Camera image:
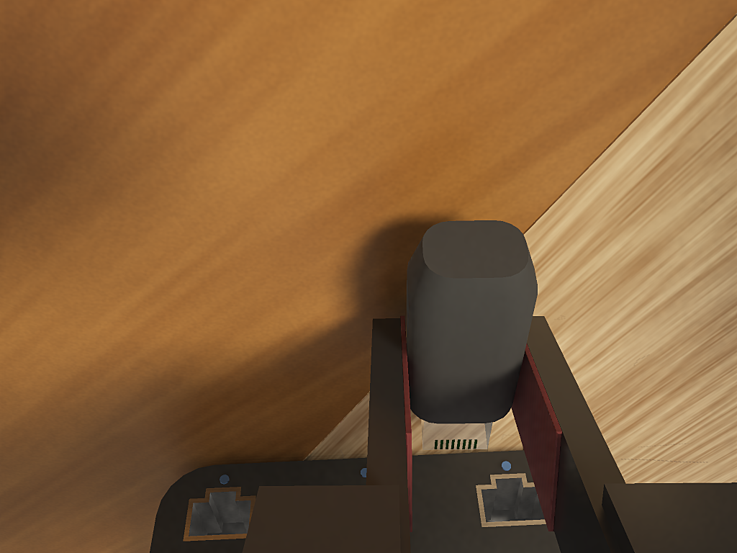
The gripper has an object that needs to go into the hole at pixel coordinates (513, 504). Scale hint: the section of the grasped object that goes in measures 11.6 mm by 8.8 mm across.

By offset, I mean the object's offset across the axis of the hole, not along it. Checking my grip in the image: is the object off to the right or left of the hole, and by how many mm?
Left, 13.3 mm
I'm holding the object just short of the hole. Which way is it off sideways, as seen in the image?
Left.
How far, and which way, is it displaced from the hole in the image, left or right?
13.3 mm left
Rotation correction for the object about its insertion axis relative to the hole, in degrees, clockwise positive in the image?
-2
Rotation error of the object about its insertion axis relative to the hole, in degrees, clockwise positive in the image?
+2
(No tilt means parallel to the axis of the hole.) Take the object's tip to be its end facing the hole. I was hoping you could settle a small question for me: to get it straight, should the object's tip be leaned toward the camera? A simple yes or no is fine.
Yes
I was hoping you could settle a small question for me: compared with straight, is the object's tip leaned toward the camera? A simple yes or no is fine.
No
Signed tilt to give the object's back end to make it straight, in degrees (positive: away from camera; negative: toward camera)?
+2°
